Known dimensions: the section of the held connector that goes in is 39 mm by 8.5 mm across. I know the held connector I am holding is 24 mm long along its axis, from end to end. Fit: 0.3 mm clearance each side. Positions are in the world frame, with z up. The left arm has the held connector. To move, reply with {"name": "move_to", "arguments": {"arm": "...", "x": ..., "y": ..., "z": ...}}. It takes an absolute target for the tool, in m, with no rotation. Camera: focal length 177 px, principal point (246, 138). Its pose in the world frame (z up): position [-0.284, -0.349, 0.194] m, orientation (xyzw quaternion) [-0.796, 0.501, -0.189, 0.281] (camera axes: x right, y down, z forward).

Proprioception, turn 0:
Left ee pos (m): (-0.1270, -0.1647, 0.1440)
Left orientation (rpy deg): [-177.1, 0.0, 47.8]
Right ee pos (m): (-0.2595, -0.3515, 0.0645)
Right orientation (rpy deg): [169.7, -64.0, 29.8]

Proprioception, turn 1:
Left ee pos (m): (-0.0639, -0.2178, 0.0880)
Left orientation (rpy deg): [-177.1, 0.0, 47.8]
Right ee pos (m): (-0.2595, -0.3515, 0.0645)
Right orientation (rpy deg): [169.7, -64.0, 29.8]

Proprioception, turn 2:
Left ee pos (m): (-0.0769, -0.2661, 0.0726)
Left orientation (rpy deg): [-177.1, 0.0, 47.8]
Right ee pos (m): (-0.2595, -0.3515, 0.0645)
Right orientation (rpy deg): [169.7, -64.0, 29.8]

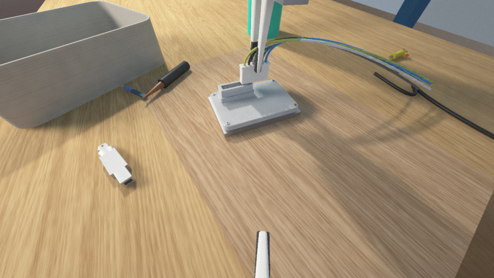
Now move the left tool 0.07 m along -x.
{"name": "move_to", "arguments": {"arm": "left", "x": -0.1469, "y": -0.2661, "z": 0.0726}}

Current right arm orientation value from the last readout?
[169.7, -64.0, 29.8]
